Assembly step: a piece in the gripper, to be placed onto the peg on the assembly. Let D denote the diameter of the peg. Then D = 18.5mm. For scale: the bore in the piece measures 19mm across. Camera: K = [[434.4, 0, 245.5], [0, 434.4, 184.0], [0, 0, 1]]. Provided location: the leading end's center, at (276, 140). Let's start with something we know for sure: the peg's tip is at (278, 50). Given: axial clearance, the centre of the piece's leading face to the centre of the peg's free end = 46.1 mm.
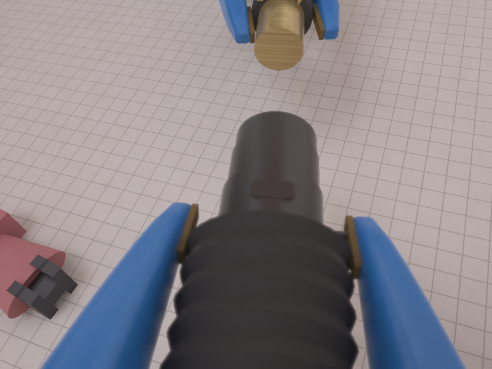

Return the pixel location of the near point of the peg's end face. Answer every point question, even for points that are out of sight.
(280, 27)

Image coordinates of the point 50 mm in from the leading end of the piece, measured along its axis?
(265, 290)

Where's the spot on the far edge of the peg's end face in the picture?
(277, 70)

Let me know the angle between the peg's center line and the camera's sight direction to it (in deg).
34°

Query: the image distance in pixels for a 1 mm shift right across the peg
2.7

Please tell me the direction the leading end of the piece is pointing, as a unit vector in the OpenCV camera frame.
[0.10, -0.78, 0.62]

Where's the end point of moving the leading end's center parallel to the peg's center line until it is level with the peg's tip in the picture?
(282, 52)

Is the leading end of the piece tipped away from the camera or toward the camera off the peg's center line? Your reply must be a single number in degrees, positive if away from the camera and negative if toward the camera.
0
